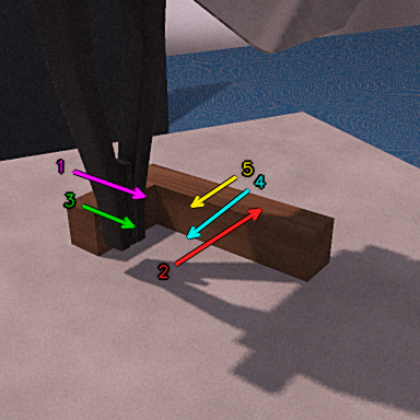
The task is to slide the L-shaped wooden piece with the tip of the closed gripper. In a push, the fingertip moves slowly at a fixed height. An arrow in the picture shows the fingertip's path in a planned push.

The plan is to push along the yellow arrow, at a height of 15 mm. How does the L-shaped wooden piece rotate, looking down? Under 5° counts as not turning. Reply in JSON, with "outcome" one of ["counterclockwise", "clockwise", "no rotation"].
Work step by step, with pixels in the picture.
The push goes from (235, 177) to (192, 205).
In the picture, it goes mostly left.
The center of mass is at (190, 215). Projected to the push's height, it's at (190, 207).
The push's line passes through the center of mass.
Pushing left, through the center of mass, slides it with almost no turn.
Answer: {"outcome": "no rotation"}
